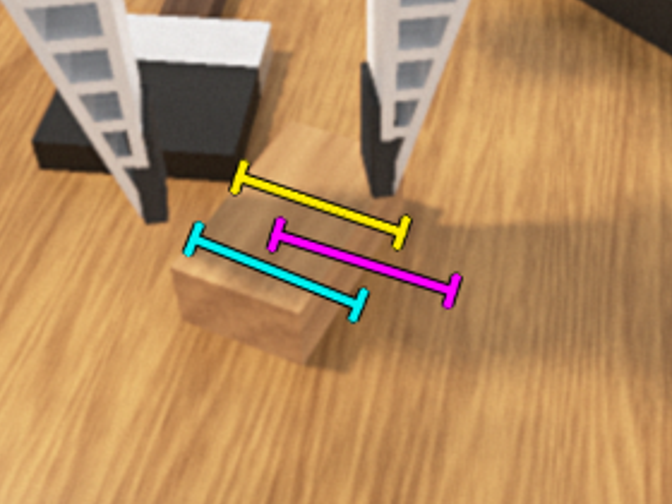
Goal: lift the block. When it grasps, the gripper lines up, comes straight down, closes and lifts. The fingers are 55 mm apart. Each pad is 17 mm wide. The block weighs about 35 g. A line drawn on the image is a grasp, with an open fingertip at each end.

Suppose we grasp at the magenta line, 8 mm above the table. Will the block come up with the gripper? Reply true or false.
false
